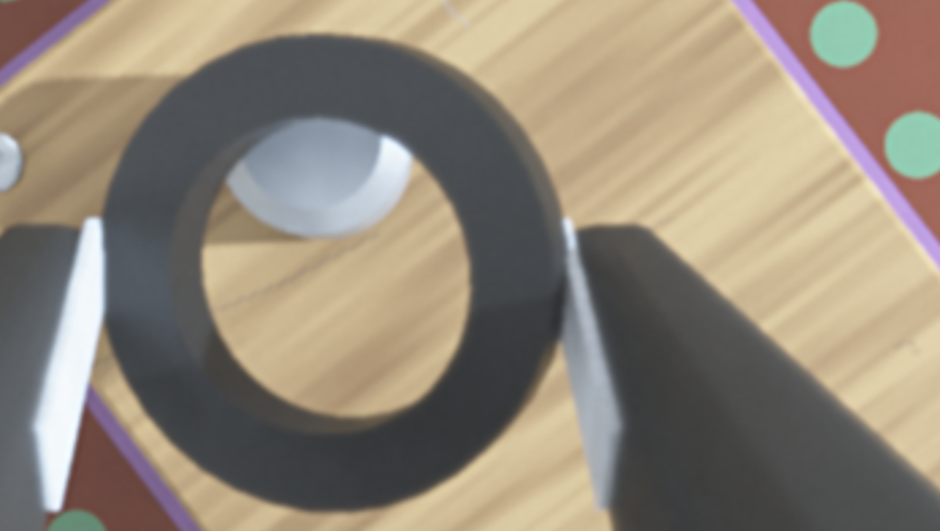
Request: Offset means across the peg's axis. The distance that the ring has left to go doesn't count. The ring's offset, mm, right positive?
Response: 3.0 mm
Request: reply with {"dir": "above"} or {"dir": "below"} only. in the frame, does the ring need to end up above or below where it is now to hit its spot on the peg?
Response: {"dir": "above"}
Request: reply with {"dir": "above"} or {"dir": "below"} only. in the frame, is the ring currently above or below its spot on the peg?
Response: {"dir": "below"}
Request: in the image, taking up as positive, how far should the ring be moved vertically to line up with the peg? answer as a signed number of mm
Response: +10.5 mm
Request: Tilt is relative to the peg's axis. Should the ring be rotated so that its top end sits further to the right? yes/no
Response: yes
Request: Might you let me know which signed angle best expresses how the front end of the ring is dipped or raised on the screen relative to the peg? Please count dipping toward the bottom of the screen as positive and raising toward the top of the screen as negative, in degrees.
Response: -7°
